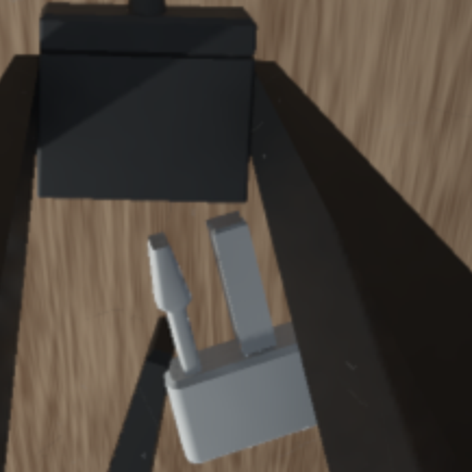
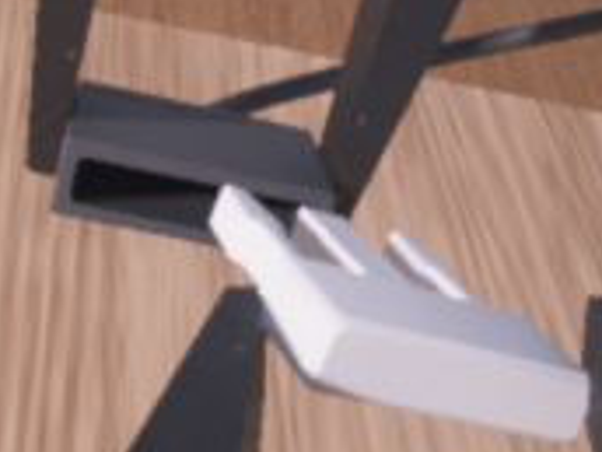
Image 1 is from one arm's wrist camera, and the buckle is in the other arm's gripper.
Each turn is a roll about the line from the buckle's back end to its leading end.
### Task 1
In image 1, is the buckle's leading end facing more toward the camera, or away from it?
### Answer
Toward

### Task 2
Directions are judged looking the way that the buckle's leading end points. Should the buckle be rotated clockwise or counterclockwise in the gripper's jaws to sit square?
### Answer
Counterclockwise
